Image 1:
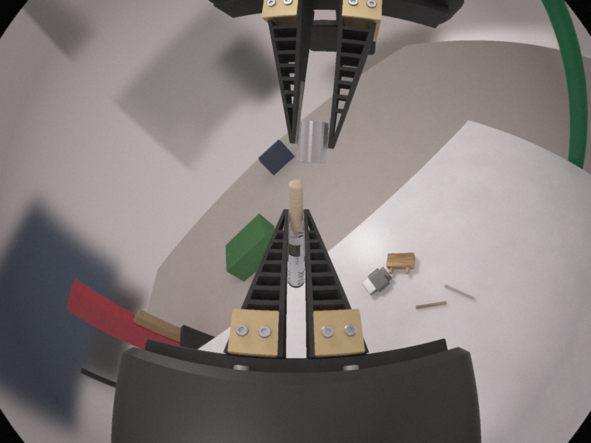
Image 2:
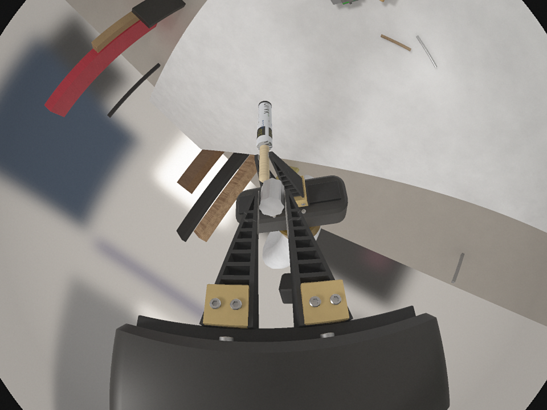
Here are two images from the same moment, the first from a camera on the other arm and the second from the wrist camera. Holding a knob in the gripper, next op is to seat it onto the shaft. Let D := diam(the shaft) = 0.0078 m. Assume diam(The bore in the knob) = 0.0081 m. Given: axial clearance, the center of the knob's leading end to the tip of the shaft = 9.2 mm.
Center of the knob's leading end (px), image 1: [311, 162]
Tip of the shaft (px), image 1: [296, 181]
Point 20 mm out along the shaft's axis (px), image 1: [296, 145]
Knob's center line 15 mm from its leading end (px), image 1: [312, 133]
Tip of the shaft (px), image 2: [264, 181]
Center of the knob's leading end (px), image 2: [272, 187]
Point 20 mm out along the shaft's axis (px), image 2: [264, 205]
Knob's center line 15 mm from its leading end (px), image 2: [271, 201]
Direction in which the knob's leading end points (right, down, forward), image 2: [0.04, -0.66, 0.75]
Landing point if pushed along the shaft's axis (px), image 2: [272, 176]
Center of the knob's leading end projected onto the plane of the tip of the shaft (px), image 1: [310, 177]

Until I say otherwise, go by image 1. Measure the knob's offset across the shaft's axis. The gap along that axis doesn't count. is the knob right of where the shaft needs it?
yes

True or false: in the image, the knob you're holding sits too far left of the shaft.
False

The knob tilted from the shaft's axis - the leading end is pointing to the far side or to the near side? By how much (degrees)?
22° to the near side

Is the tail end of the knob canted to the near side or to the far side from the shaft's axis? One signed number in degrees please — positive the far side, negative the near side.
+22

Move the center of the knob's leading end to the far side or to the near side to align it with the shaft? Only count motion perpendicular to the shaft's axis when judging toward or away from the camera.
Near side

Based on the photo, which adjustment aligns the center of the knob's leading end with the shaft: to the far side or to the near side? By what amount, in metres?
0.004 m to the near side

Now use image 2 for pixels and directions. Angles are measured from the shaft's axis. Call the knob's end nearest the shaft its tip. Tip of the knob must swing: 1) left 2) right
1

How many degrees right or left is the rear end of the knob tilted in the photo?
4° left.
